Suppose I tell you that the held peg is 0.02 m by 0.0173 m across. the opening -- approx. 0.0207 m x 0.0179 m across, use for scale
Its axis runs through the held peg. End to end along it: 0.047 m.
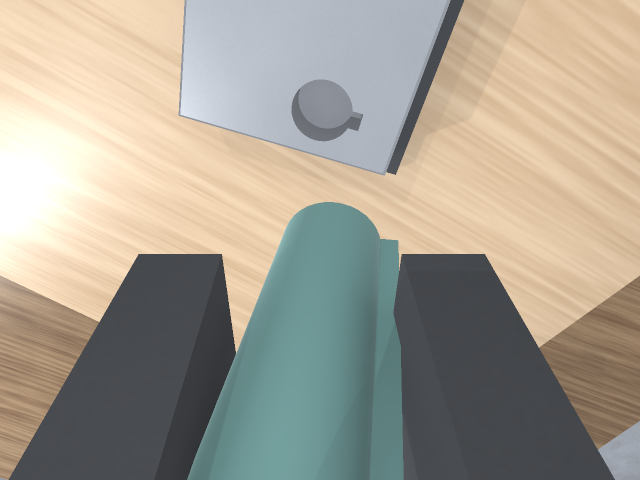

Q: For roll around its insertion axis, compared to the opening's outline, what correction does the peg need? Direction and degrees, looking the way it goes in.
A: Clockwise 13°

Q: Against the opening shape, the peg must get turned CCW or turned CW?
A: CW

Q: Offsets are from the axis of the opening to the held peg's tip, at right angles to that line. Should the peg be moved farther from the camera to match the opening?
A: No

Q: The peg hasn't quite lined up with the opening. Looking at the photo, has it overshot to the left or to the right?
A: It has overshot to the right.

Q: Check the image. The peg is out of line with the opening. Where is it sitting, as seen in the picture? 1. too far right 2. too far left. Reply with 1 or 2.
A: 1
